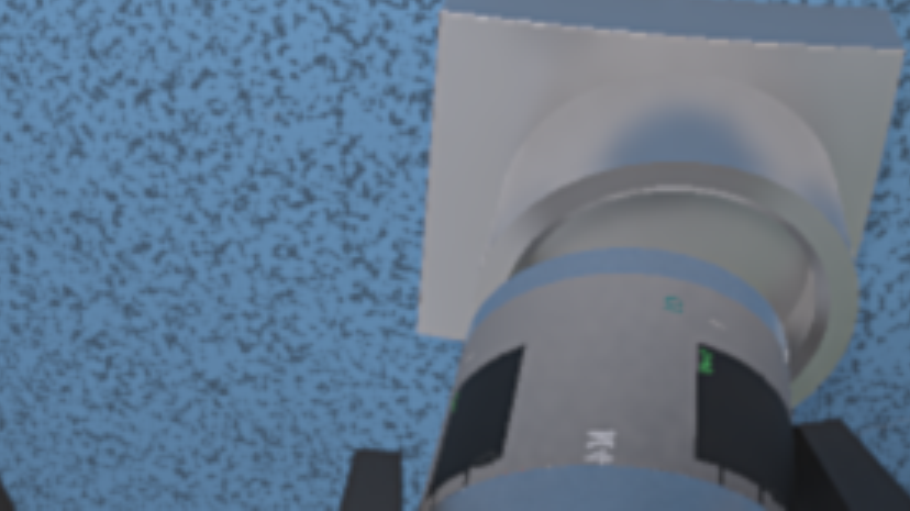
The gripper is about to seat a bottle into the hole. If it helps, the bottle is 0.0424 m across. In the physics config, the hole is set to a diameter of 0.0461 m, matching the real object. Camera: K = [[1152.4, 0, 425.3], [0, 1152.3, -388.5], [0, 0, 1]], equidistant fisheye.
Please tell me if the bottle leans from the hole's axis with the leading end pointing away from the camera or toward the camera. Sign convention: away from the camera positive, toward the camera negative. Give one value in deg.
-4.5

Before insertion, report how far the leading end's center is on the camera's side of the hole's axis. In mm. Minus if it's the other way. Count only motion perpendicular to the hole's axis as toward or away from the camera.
10.3

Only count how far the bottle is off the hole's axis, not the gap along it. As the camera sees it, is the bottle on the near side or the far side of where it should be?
the near side

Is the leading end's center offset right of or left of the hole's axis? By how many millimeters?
5.4 mm left
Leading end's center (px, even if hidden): (625, 353)
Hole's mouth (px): (666, 318)
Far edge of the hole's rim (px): (658, 421)
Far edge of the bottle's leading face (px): (621, 441)
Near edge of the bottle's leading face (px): (629, 249)
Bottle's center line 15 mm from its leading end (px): (618, 433)
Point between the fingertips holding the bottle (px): (599, 469)
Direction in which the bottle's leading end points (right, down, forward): [0.20, -0.15, 0.97]
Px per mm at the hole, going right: 6.6
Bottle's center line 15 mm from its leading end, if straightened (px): (619, 427)
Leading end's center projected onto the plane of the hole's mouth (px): (632, 266)
